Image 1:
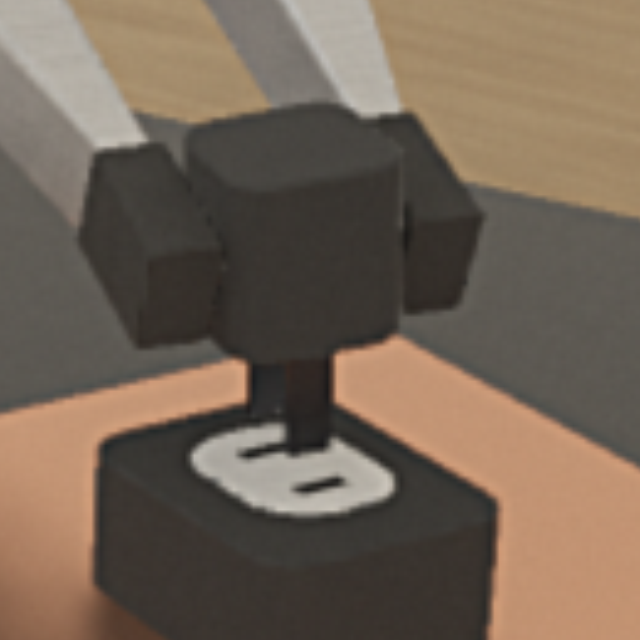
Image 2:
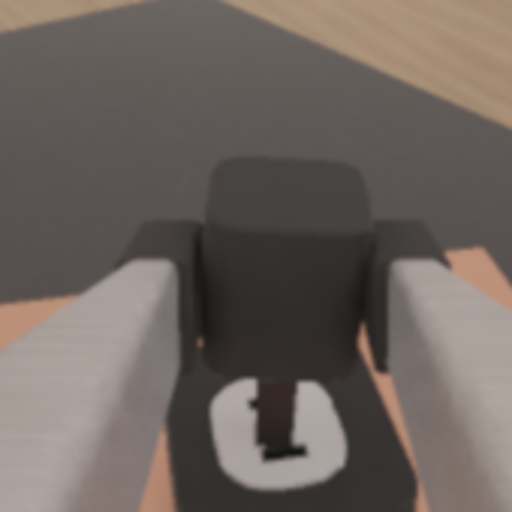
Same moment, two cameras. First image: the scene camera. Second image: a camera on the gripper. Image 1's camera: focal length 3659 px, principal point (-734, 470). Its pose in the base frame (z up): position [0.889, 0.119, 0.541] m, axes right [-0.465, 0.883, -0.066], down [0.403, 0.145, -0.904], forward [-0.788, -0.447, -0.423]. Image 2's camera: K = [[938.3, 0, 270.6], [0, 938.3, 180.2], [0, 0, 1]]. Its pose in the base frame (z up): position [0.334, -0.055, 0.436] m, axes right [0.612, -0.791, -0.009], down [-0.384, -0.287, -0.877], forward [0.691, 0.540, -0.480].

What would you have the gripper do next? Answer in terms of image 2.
Swing the held power adapter's top 3.5° to the left and 2.5° nearer to the camera, pivoting on its bottom. Turn it 11.7° anticlockwise, as seen from its top. Shift the held power adapter 1 mm to the right and 3 mm further from the camera. Then guide it straight in.
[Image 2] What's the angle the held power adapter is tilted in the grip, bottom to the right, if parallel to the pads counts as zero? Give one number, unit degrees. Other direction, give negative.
-3.5
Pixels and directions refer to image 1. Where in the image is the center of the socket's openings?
(291, 467)
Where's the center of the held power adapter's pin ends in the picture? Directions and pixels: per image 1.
(288, 433)
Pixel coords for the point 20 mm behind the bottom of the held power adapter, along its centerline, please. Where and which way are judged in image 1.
(290, 302)
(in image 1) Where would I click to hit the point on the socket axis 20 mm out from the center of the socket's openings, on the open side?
(299, 333)
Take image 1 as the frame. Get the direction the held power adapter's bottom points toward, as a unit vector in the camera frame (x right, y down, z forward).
[0.12, 0.88, 0.47]
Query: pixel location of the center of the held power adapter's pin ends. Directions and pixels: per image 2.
(273, 420)
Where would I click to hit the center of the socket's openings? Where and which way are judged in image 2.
(276, 426)
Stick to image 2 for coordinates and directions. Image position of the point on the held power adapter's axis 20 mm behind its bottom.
(280, 321)
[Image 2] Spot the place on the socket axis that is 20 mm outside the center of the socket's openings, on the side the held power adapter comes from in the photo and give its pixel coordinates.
(276, 334)
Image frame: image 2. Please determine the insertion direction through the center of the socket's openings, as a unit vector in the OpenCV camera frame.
[0.01, 0.88, 0.48]
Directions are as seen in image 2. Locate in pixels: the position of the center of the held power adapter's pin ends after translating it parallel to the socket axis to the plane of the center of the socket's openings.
(273, 438)
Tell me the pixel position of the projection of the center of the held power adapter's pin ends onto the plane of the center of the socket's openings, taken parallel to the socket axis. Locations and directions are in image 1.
(287, 459)
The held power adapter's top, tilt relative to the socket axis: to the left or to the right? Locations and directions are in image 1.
Left
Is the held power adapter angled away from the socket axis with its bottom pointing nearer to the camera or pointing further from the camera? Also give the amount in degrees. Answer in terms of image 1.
Further, 3.7°
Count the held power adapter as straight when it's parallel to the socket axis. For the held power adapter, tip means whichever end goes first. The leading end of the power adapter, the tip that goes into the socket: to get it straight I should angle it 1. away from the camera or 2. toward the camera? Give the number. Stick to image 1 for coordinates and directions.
2
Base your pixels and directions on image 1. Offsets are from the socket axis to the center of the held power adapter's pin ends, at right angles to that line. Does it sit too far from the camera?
Yes.
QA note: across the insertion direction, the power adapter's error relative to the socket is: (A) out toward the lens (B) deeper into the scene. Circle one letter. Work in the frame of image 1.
B
